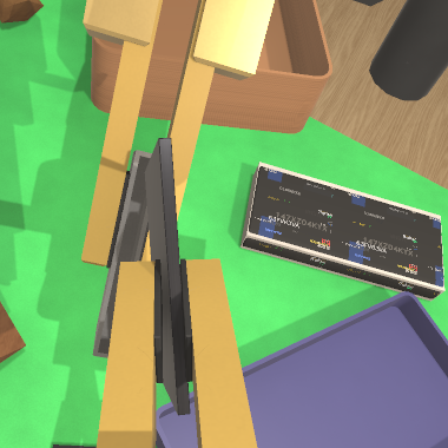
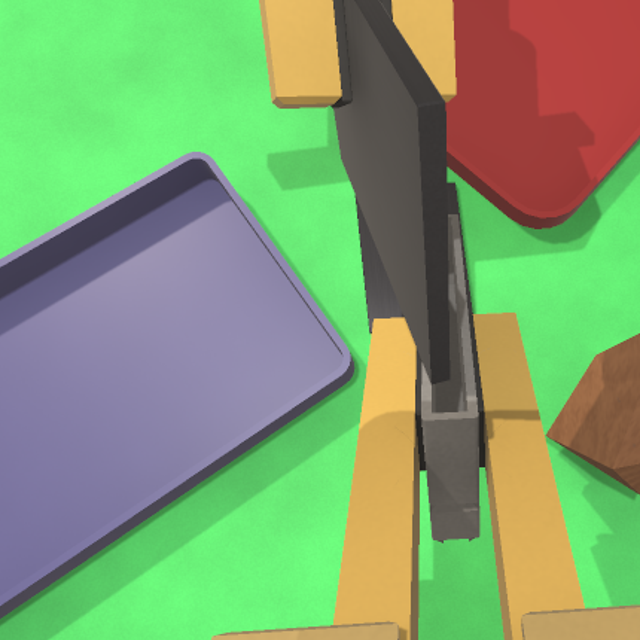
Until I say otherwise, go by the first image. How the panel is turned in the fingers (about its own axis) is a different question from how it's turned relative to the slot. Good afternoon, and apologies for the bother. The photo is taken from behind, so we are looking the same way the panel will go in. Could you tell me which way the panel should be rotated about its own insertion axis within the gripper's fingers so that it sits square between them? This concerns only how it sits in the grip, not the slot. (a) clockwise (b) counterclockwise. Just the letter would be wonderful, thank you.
a
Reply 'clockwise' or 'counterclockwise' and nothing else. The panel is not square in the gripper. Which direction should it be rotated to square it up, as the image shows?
clockwise
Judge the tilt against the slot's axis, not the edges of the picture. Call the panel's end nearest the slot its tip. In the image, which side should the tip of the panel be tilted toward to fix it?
Right
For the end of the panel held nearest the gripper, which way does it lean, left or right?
right
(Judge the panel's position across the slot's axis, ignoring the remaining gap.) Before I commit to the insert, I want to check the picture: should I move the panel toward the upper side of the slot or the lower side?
Move it toward the upper side in the picture.
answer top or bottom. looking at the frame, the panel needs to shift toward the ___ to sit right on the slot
top
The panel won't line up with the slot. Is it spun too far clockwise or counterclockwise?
It's spun 16° too far counterclockwise.
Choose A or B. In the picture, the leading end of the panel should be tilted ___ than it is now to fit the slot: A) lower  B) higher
B
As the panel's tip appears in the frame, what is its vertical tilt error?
Tip tilted down
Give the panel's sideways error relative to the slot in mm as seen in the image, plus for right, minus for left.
+8.2 mm
